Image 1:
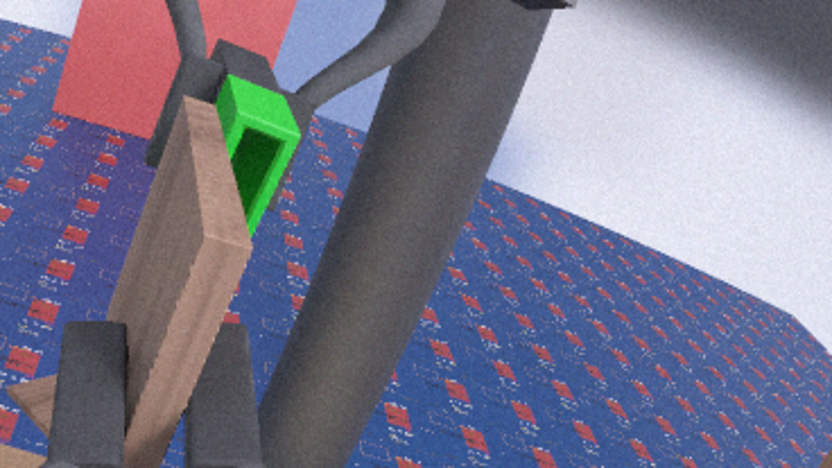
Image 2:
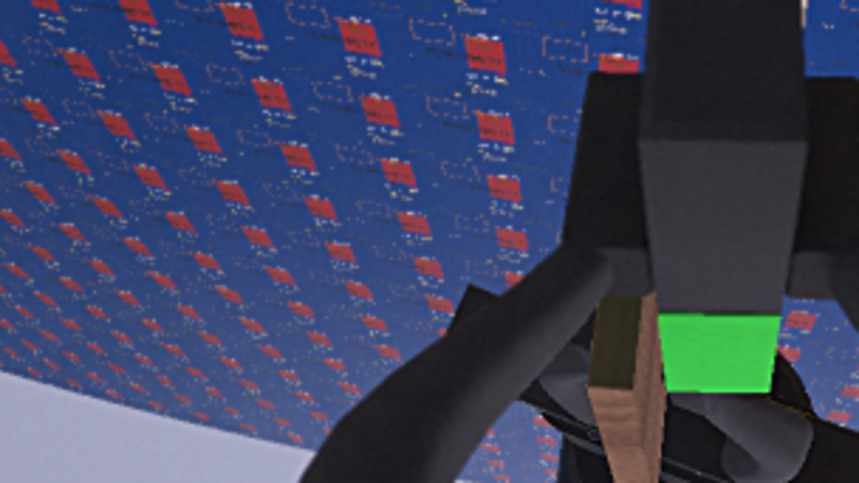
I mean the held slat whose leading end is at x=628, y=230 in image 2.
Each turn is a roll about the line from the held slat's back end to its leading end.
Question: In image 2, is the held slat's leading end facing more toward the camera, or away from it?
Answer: toward
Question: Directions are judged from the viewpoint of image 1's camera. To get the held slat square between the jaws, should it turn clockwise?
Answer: no
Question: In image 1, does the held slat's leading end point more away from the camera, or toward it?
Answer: away
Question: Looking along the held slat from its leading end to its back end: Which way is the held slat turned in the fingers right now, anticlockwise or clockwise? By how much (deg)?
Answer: anticlockwise, 18 degrees
